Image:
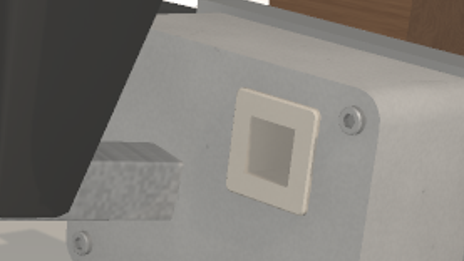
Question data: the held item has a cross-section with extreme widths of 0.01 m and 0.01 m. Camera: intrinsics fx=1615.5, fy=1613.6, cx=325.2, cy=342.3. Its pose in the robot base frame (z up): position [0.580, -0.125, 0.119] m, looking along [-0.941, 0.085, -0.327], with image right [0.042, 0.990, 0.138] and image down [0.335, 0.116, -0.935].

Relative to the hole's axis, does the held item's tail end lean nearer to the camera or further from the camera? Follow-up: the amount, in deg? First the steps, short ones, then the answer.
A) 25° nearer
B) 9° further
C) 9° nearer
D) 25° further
If it were straight, the held item would be seen about 46° from end-on
It's seen about 55° from end-on
Its tail end leans 55 - 46 = 9° further from the camera, so its tip points nearer to the camera
Answer: B
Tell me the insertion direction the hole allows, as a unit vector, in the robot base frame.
[-0.74, 0.67, 0.00]
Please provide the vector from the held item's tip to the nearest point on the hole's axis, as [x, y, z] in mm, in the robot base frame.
[-2.7, -3.0, 1.4]
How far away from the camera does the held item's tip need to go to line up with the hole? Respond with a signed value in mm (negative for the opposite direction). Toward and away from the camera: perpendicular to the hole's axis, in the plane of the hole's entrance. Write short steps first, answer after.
Tip at [161, 181], hole at [269, 151]
Gap along the axis ≈ 30.7 mm
Pushed straight in, it lands at [285, 164]
Its miss has a component of 14.1 px nearer to the camera
Scale that way ≈ 4.23 px/mm
Offset = 14.1 / 4.23 = 3.3 mm
Answer: 3.3
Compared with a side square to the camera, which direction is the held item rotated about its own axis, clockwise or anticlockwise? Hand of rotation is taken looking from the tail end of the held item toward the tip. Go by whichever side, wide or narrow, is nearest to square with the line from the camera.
clockwise
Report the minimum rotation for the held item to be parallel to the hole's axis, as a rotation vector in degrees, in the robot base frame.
[2, 2, 11]
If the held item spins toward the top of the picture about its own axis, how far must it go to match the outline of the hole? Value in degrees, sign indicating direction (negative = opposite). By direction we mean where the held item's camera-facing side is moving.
6
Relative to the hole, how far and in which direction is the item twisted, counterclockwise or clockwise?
It's twisted 6° clockwise.
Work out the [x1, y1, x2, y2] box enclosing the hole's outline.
[243, 115, 295, 187]
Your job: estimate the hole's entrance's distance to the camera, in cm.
28.9 cm
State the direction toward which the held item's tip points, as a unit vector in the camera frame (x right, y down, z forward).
[0.76, -0.05, 0.65]
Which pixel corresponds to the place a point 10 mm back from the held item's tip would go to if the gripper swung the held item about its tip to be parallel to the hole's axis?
[116, 187]
